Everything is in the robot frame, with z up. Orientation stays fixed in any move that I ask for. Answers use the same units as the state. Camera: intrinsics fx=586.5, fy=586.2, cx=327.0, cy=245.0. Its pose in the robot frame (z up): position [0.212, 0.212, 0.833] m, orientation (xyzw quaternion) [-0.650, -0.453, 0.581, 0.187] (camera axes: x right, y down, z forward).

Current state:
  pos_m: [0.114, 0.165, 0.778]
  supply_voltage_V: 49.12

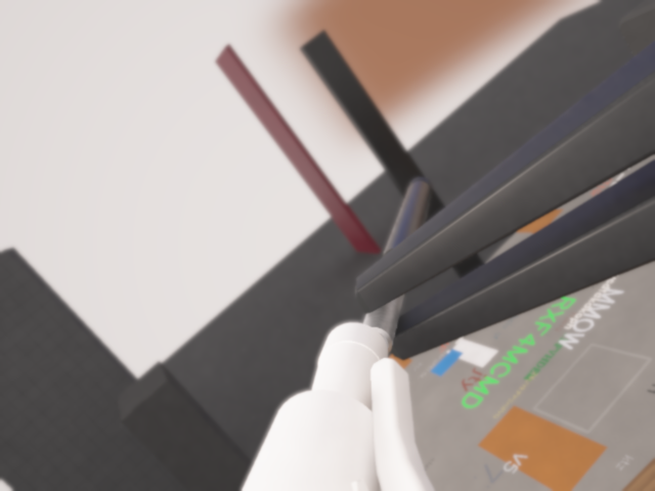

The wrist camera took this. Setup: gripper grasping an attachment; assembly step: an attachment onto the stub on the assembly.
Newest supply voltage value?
49.12 V
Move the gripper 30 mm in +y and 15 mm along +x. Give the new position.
[0.129, 0.195, 0.778]
